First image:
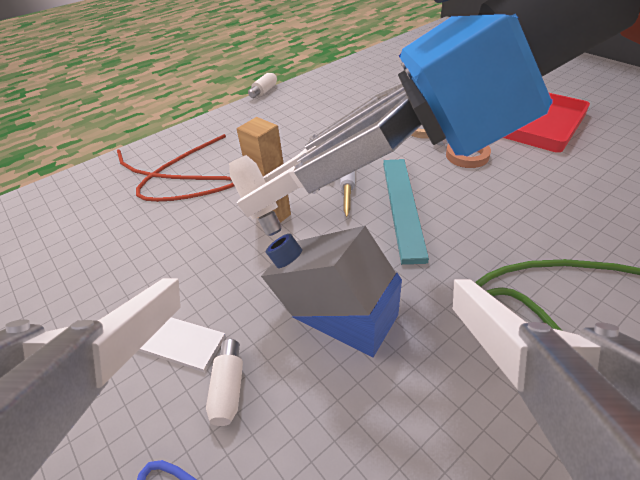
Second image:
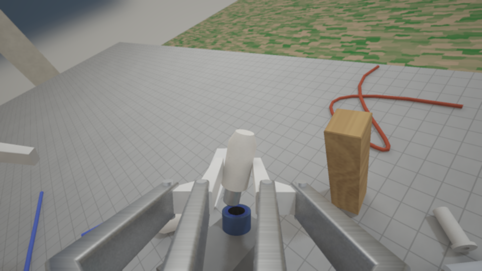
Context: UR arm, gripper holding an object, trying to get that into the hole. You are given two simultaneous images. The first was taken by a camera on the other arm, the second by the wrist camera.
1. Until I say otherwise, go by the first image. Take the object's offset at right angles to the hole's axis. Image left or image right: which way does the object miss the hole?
Image right
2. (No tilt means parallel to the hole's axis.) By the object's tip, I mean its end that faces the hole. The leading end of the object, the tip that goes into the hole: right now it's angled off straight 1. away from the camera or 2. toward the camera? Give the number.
2
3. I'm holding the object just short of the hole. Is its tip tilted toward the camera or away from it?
Toward the camera.
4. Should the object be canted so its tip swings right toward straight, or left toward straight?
Right
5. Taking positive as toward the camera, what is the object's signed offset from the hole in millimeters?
+5.0 mm
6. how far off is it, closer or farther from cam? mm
closer, 5.0 mm
